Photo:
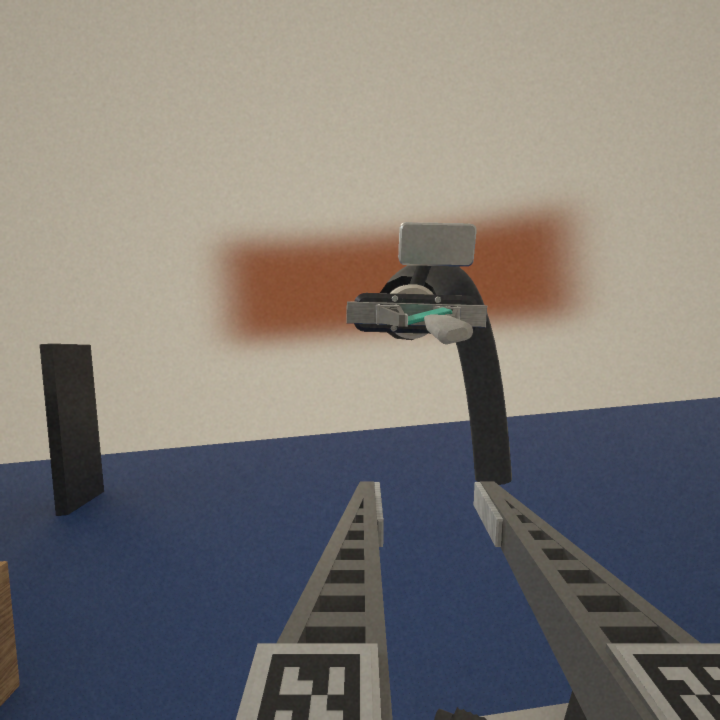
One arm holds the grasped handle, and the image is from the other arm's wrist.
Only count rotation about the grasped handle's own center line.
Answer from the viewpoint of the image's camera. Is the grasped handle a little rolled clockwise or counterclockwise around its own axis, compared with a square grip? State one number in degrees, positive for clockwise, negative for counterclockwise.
-16
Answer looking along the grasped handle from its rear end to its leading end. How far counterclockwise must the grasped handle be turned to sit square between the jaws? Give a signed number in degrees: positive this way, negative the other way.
16
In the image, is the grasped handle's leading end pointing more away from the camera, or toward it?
toward
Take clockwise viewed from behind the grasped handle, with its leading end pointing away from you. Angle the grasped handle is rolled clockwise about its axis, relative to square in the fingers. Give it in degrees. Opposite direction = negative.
16
